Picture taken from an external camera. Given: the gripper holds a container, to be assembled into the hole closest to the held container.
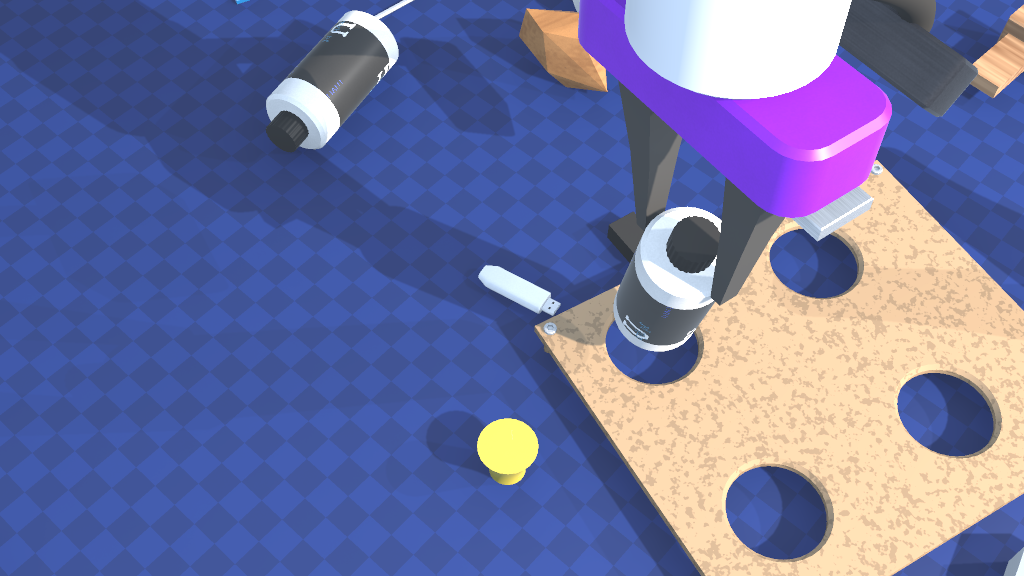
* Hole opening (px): [652, 340]
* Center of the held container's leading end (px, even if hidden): [655, 311]
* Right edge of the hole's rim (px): [699, 351]
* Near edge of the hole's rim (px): [644, 380]
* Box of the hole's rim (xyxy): [606, 301, 699, 381]
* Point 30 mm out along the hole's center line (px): [660, 307]
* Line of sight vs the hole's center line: 32 degrees
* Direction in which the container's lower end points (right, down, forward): [-0.06, 0.33, 0.94]
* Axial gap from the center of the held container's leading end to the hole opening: 28.5 mm
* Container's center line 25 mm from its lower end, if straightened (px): [661, 281]
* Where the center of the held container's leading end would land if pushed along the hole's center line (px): [648, 343]
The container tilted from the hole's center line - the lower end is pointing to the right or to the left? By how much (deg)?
Left, 6 degrees
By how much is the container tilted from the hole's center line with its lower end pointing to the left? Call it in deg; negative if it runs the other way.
6
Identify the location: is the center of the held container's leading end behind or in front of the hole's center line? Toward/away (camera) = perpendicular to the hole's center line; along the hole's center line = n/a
In front
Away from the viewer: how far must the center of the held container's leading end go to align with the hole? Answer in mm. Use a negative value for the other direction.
1.9
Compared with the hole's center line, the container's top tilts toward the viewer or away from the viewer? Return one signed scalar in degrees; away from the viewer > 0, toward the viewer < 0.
-13
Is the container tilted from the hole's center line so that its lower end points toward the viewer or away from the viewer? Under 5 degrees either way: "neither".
Away
